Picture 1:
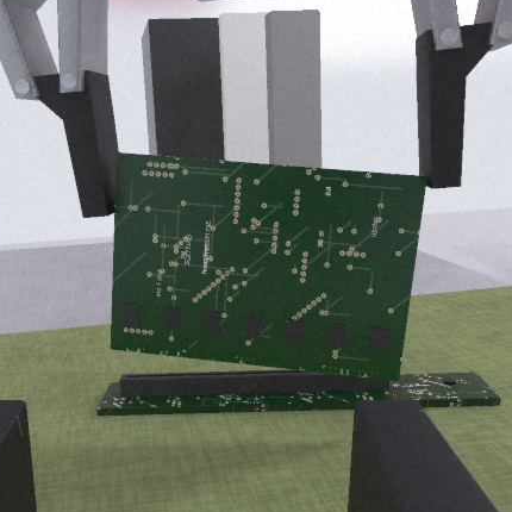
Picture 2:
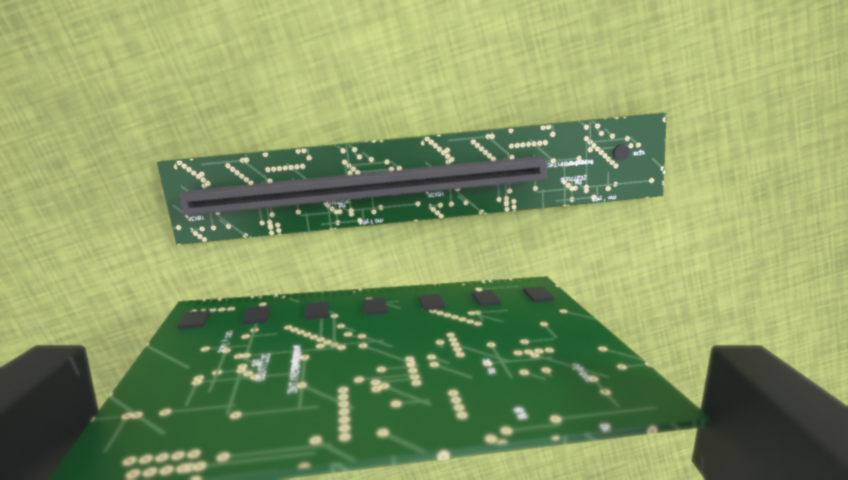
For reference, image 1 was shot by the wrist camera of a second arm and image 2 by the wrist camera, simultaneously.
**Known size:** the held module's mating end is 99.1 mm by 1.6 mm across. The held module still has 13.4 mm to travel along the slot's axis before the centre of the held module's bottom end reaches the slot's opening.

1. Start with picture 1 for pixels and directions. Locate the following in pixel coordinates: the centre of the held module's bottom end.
[251, 364]

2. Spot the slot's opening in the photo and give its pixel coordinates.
[252, 372]

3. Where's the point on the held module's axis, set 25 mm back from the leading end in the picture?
[257, 294]

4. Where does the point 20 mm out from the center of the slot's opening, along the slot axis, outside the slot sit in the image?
[251, 323]

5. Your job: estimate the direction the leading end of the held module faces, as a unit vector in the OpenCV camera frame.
[-0.07, 0.97, 0.22]

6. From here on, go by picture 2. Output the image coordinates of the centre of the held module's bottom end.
[373, 290]

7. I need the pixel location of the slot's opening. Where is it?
[365, 187]

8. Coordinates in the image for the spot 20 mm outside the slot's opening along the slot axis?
[360, 202]

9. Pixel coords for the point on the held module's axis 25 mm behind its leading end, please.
[381, 330]

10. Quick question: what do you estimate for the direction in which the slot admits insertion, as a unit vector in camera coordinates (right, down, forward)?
[-0.05, -0.28, 0.96]

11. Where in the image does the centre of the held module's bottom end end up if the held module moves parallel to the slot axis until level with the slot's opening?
[375, 273]

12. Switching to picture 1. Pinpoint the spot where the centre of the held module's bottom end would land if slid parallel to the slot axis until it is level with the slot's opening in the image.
[252, 400]

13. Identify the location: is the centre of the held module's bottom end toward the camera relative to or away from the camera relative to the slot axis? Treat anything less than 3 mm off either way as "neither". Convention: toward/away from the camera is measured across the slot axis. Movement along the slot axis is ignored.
Toward

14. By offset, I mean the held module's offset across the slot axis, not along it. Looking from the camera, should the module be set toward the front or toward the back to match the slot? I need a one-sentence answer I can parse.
It should be set toward the back.

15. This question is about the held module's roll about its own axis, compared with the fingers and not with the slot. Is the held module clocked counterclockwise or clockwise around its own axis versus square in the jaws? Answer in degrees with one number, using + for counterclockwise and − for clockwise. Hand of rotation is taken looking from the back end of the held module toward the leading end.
0

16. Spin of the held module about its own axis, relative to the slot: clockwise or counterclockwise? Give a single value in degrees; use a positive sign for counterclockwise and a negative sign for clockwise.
-5

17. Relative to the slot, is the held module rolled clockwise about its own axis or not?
Yes

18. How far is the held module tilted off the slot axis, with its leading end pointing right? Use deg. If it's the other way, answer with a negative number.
-7

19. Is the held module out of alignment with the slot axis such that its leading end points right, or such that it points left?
Left
